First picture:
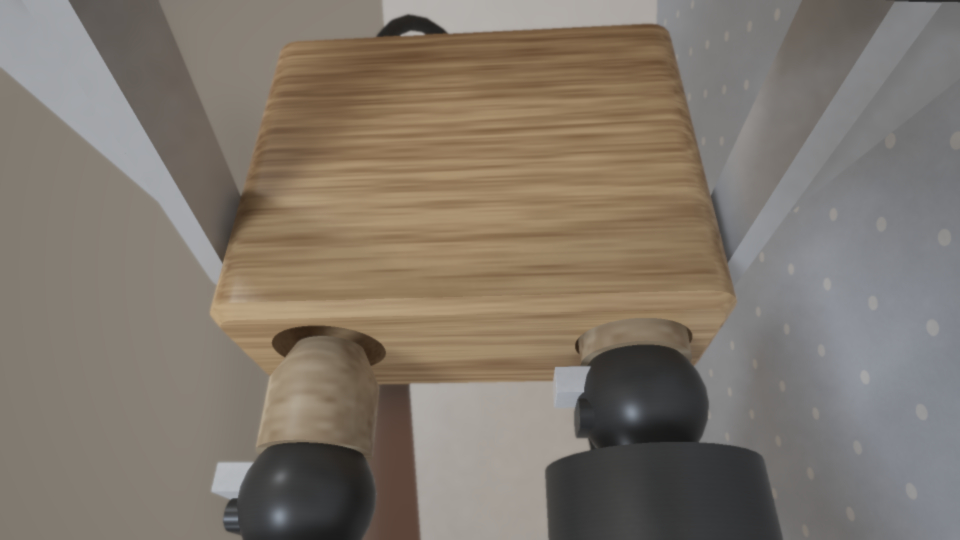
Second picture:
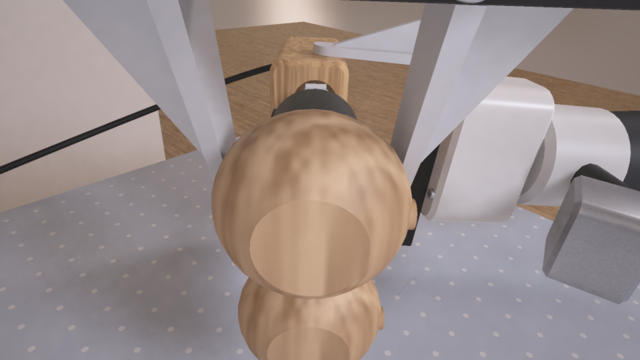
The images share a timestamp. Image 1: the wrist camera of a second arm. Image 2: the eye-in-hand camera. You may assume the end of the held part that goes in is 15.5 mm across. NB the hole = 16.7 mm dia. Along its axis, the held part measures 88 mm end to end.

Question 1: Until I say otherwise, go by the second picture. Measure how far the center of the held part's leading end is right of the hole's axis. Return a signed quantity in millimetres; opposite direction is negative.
0.2

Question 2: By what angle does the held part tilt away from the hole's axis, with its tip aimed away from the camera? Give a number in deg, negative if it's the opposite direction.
0
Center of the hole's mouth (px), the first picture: (329, 349)
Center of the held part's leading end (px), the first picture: (330, 349)
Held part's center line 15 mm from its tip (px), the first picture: (315, 452)
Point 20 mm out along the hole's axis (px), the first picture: (309, 490)
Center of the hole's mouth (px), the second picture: (314, 102)
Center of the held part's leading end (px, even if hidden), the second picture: (315, 102)
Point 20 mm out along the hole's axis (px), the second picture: (314, 120)
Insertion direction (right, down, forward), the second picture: [0.00, -0.48, 0.88]
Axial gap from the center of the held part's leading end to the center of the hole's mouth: 0.2 mm
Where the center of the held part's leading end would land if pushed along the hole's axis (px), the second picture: (315, 102)
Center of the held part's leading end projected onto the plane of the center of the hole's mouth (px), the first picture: (330, 348)
